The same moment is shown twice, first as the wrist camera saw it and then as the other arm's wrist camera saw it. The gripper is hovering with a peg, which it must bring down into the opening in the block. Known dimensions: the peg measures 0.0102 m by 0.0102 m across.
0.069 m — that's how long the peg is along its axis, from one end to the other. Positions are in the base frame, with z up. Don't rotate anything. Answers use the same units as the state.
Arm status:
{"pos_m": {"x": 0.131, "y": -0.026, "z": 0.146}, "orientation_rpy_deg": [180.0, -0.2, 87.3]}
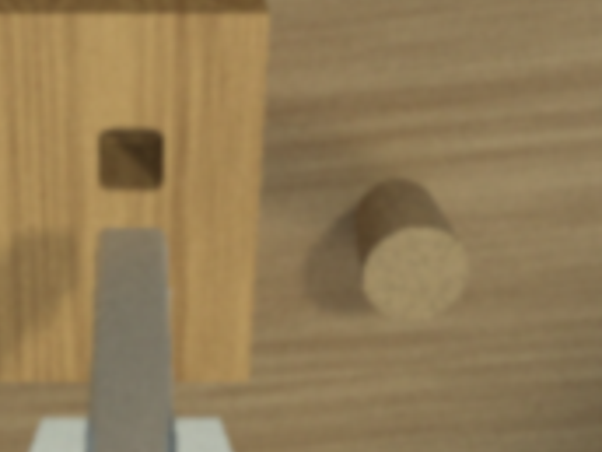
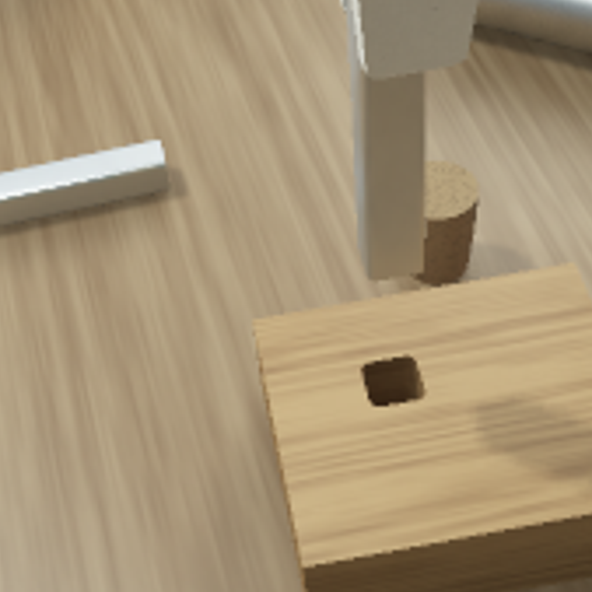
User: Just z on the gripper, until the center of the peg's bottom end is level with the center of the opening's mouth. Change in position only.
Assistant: {"x": 0.000, "y": 0.000, "z": -0.036}
